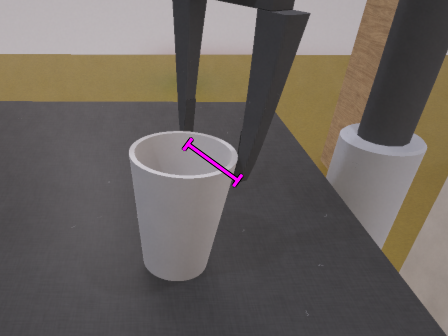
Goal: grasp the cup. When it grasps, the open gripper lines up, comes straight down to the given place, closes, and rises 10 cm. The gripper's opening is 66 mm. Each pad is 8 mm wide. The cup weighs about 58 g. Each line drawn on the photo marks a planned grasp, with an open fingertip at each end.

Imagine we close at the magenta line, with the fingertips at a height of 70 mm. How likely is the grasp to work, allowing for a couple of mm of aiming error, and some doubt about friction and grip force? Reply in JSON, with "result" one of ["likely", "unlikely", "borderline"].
{"result": "unlikely"}
